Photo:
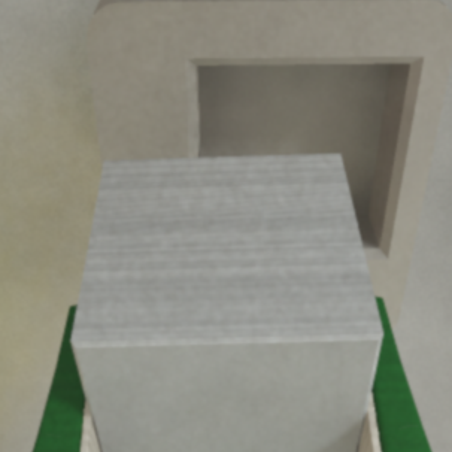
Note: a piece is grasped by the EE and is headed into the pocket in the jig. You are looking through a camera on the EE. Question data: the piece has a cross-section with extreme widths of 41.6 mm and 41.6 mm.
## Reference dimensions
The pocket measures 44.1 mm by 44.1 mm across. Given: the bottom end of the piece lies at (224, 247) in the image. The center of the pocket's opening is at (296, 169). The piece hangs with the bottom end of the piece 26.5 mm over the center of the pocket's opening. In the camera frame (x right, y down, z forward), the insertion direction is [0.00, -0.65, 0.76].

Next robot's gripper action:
Tilt the piece's rear end 7° toward the viewer, pivoting on its leading end. Move the piece 16.9 mm to the right and 1.7 mm toward the viewer. Then push it straight in.
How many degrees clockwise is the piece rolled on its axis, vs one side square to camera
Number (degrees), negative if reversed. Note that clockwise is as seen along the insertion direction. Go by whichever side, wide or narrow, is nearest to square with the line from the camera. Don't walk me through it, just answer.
0
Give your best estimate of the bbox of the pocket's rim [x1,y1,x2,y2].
[195, 66, 412, 254]
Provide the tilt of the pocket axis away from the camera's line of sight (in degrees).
26
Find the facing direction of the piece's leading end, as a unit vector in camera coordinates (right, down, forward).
[-0.01, -0.74, 0.68]
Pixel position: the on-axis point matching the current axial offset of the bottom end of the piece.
(309, 229)
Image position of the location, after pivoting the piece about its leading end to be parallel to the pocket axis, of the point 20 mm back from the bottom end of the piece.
(225, 308)
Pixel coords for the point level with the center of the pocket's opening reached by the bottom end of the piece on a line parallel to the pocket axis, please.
(222, 186)
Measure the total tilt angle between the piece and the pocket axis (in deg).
7
